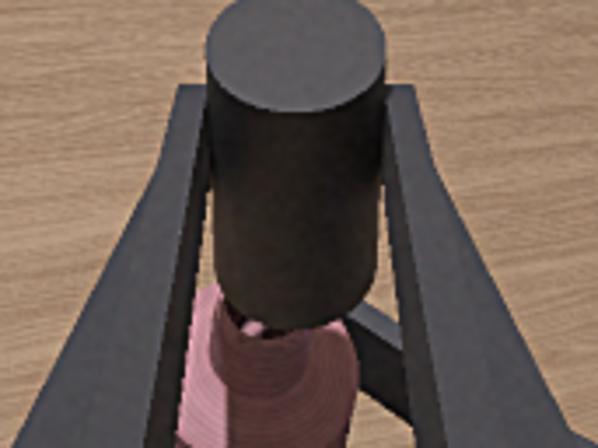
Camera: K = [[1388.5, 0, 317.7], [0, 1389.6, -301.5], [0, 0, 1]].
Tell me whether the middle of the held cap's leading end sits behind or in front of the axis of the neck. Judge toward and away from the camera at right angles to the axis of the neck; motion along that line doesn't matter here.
In front
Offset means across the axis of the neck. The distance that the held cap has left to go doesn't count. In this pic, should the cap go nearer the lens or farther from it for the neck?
Farther
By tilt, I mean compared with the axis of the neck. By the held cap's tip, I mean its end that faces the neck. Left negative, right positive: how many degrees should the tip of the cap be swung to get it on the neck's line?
-6°
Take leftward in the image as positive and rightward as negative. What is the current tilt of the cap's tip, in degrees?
-6°
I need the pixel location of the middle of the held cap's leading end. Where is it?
[295, 260]
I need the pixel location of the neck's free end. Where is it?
[266, 300]
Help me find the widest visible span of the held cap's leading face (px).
163 px
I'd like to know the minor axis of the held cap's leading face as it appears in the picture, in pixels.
136 px
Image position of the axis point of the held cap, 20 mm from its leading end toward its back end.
[295, 126]
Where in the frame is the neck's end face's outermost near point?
[258, 346]
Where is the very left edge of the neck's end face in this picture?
[215, 291]
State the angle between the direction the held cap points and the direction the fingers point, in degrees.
67°
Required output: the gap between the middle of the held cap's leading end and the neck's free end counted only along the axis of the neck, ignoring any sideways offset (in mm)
10.8 mm
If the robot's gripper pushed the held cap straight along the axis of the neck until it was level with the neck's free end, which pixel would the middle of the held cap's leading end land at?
[285, 322]
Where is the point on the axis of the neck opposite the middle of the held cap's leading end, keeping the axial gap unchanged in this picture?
[276, 238]
